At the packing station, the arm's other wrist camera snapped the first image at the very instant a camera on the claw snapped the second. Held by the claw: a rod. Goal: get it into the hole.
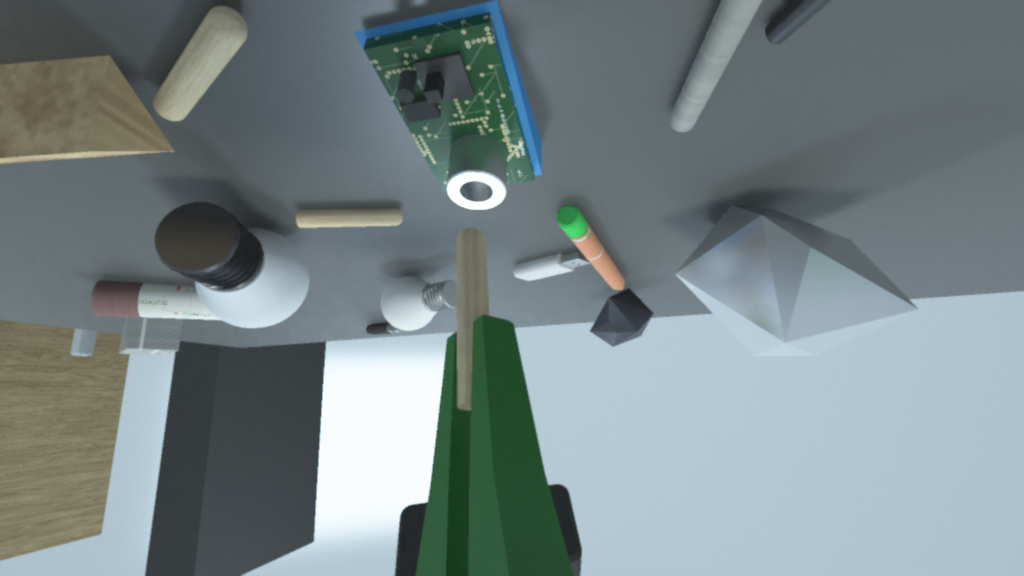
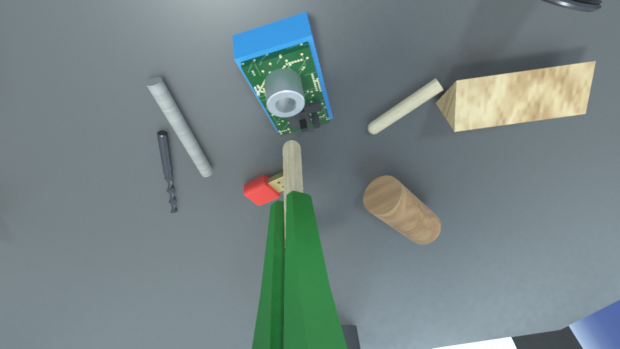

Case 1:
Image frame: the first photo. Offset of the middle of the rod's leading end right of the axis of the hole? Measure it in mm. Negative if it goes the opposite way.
-1
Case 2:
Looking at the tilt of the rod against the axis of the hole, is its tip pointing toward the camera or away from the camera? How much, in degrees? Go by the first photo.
1 degree away
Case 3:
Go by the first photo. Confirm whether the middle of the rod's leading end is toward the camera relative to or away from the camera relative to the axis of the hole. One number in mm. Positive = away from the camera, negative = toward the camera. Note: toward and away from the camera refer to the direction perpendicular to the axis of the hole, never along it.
-4
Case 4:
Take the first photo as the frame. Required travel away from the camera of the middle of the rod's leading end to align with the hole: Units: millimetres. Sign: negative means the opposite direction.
4
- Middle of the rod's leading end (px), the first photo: [470, 230]
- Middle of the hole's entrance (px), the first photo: [476, 191]
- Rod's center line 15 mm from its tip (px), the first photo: [472, 286]
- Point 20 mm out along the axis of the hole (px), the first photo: [471, 258]
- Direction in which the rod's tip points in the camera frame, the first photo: [-0.06, -0.89, 0.45]
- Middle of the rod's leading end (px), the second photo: [291, 141]
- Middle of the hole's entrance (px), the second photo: [286, 105]
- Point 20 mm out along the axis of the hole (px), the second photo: [291, 146]
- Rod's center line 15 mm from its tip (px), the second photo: [292, 175]
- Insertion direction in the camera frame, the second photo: [-0.15, -0.88, 0.45]
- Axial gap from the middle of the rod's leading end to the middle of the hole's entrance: 15 mm
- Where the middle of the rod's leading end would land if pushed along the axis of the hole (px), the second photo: [287, 112]
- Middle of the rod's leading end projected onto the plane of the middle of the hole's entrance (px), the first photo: [474, 180]
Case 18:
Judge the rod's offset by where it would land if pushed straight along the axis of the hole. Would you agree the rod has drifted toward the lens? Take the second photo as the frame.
No
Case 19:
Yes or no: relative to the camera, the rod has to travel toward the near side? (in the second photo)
Yes
